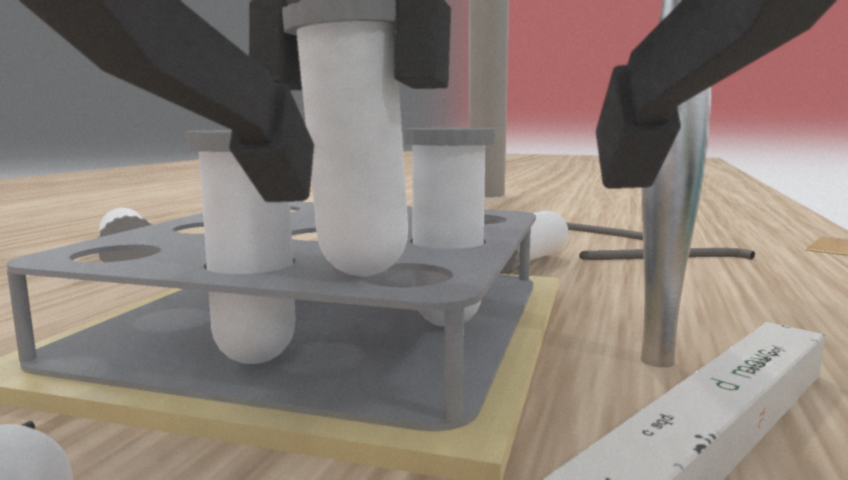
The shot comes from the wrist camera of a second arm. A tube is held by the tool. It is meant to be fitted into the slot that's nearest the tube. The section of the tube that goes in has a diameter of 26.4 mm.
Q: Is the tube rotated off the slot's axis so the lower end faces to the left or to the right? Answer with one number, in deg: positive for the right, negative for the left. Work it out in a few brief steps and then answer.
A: Lower end at (366, 274)
50 mm back along its center line: (351, 100)
If it were straight, that would be at (363, 99)
The difference has a component of 11.0 px to the left
At about 3.61 px/mm, that's 11.0 / 3.61 = 3.0 mm
Its rear end leans asin(3.0 / 50) = 3° that way, so its lower end points to the right
Answer: 3
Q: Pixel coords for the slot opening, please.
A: (405, 274)
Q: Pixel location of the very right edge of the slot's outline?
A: (453, 273)
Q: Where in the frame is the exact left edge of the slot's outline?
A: (357, 275)
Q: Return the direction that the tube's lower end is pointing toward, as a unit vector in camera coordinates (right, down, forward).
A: [0.06, 0.98, 0.20]
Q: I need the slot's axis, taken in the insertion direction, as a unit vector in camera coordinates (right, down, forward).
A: [0.00, 0.98, 0.20]
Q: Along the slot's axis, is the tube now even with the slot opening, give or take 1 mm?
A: Yes
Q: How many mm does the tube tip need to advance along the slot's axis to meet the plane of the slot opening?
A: 0.3 mm
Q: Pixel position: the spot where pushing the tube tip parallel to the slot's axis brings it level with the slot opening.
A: (366, 275)
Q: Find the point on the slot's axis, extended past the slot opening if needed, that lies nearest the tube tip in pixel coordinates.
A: (405, 273)
